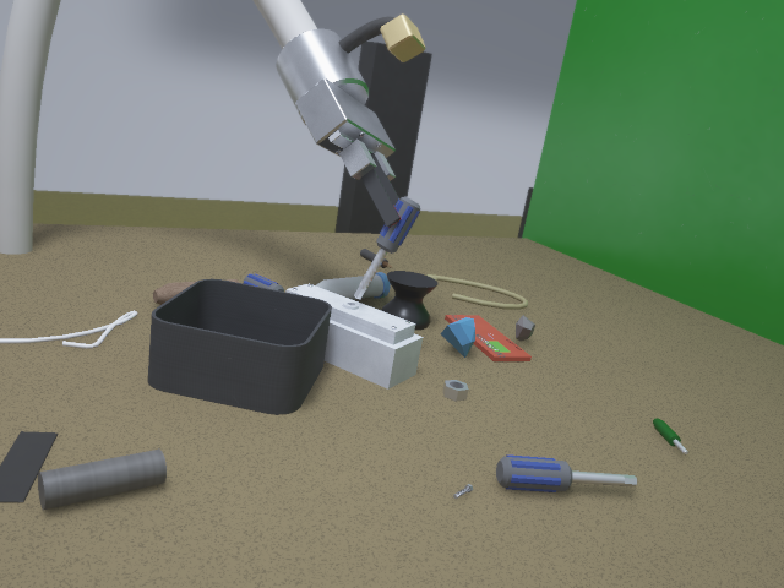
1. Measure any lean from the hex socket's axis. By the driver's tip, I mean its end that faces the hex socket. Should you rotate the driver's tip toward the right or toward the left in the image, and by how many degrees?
Toward the right, 20°
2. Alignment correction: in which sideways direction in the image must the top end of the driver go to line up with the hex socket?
Left
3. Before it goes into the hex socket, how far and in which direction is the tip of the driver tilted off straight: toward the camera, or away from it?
6° toward the camera
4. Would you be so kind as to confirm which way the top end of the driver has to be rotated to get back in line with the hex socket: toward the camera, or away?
Toward
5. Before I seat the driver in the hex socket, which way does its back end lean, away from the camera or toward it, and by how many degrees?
Away from the camera, by 6 degrees.
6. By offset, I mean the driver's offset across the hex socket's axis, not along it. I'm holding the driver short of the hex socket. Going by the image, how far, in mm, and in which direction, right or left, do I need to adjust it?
4 mm, left
